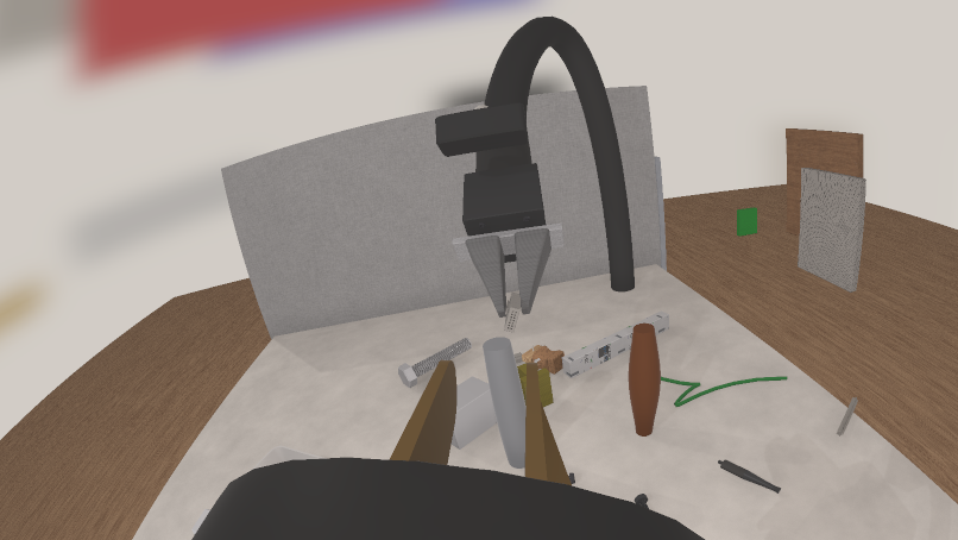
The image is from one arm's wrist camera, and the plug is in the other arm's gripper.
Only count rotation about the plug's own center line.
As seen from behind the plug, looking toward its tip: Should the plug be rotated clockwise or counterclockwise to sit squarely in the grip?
clockwise
